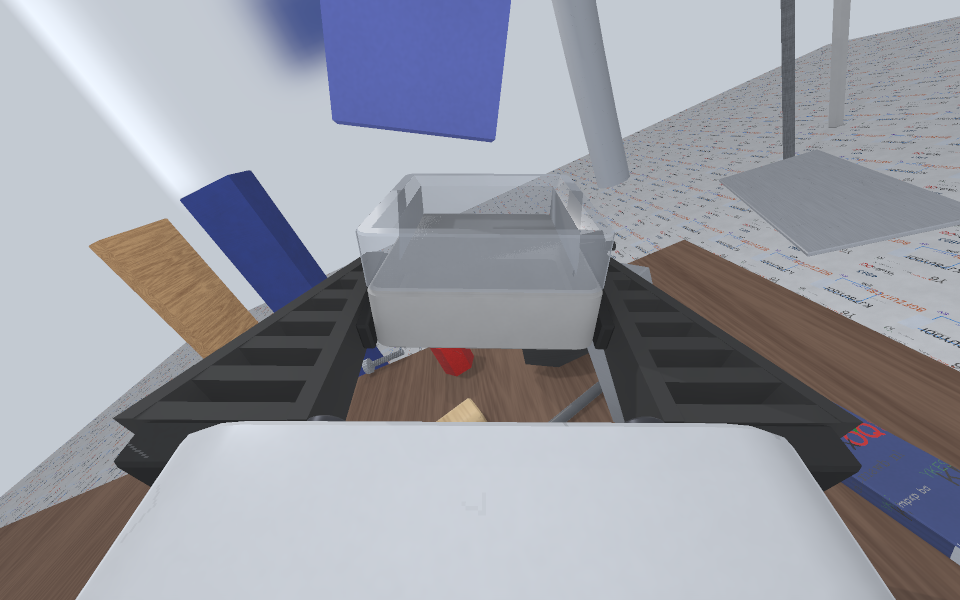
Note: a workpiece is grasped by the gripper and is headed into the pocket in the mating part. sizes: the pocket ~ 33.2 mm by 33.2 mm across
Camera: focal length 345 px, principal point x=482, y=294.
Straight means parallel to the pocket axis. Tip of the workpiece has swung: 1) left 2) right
1

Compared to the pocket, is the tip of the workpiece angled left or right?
Left.

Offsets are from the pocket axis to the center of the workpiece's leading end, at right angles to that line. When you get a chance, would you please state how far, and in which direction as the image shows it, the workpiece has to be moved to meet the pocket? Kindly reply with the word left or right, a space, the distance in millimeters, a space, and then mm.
right 11.3 mm

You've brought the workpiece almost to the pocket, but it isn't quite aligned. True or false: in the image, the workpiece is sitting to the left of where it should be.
True

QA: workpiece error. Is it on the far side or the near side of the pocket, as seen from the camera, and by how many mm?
Far side, 7.4 mm

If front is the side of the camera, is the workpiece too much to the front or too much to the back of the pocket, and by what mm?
Too much to the back, 7.4 mm.
